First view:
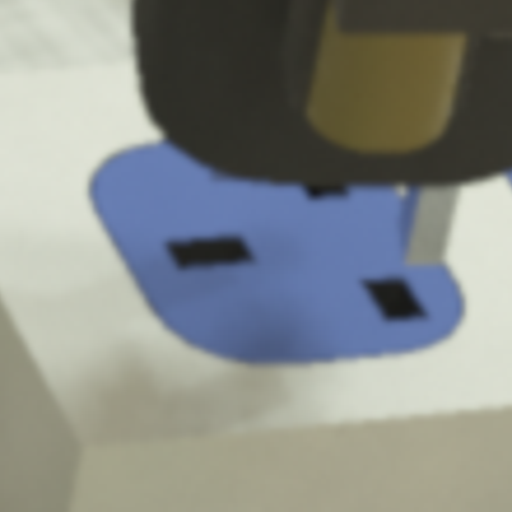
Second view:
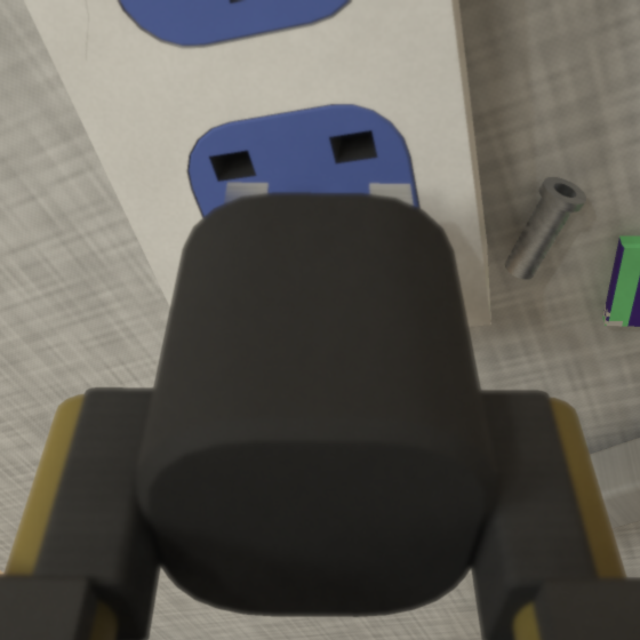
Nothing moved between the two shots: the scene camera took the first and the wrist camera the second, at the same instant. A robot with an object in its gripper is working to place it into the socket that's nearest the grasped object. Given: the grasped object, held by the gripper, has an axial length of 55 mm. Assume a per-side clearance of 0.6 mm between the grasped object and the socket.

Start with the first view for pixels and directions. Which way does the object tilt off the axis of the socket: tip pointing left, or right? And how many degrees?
1.7° right
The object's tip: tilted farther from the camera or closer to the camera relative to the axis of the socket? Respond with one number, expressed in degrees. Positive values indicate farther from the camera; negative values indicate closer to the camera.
8.6
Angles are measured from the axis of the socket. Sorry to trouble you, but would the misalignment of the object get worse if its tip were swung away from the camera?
Yes
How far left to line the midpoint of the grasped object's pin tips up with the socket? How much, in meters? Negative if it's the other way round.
0.0026
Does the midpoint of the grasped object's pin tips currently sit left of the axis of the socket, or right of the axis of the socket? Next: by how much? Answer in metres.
0.0026 m right
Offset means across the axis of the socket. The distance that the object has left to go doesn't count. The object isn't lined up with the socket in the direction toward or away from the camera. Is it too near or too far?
Too near
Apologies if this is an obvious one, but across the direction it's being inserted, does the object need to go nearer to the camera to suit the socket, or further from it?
further
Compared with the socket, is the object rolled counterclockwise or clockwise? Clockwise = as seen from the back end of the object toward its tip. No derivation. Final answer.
Clockwise
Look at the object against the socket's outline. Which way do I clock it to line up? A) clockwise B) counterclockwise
B
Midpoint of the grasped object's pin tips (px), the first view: (317, 173)
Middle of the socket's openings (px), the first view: (274, 245)
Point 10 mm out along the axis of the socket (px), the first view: (291, 172)
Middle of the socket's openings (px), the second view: (305, 203)
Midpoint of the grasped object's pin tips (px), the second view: (318, 239)
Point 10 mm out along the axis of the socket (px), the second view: (296, 234)
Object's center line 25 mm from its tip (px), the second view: (317, 349)
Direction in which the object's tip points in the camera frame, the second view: [0.00, -0.72, 0.70]
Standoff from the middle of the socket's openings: 0.0131 m
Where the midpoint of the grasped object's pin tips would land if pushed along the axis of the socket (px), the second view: (328, 197)
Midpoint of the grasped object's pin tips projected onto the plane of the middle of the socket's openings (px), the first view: (294, 270)
